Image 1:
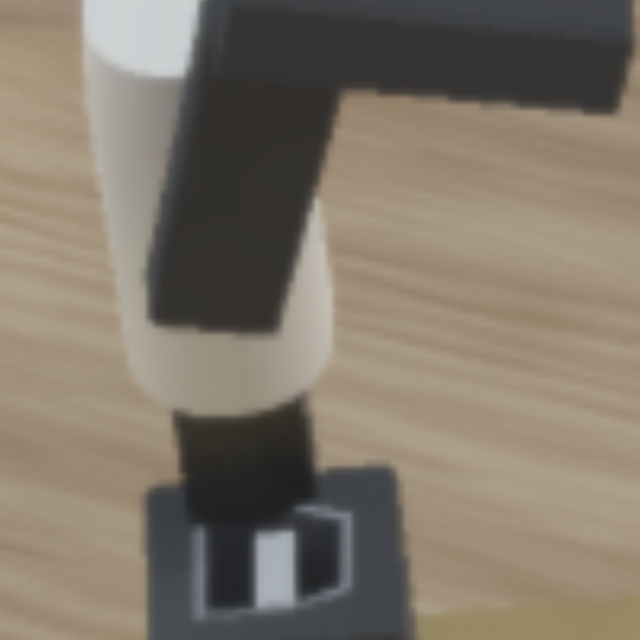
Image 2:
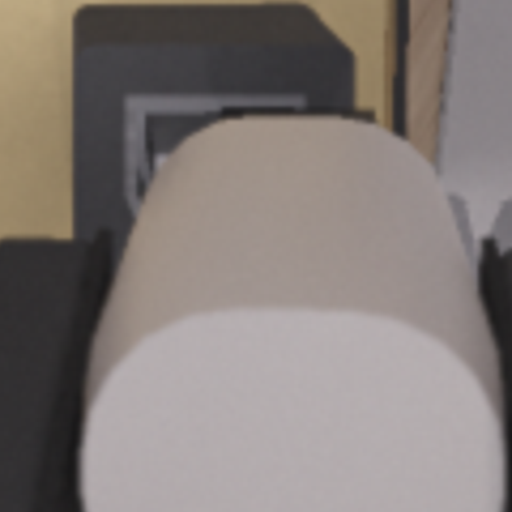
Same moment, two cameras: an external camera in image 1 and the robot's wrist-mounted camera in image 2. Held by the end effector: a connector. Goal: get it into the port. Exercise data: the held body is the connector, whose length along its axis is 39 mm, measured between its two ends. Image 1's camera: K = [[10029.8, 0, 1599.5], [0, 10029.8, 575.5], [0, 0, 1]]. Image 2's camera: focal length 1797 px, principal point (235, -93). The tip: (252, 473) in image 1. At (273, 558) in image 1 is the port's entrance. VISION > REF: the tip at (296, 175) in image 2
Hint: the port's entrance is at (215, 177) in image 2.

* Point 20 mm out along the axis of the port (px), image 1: (236, 285)
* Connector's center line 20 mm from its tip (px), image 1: (215, 231)
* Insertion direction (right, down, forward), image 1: [0.02, 0.76, 0.65]
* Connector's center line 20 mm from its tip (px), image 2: (295, 291)
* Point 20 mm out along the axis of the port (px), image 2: (255, 290)
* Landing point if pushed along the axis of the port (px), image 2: (289, 162)
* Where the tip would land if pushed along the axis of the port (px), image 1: (258, 514)
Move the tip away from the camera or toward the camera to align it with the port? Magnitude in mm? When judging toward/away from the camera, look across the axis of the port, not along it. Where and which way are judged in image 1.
4.0 mm toward
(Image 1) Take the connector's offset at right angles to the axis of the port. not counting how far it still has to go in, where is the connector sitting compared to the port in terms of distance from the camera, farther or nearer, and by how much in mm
farther, 4.0 mm
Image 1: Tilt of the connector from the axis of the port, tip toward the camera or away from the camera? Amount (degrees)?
8 degrees away
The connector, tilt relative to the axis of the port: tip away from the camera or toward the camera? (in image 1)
Away
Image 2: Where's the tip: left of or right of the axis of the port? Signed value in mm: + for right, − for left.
4.0
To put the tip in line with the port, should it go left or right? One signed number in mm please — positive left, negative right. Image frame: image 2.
4.0
